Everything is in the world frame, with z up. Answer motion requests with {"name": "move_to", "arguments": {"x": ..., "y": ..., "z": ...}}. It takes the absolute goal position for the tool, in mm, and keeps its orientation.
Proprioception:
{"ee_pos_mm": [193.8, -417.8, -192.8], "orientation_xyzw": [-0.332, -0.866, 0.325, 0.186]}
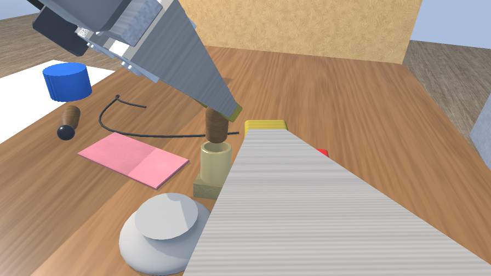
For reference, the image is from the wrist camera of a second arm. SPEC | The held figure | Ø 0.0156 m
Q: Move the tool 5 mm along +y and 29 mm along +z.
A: {"name": "move_to", "arguments": {"x": 193.8, "y": -412.8, "z": -163.8}}
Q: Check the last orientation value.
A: [-0.332, -0.866, 0.325, 0.186]
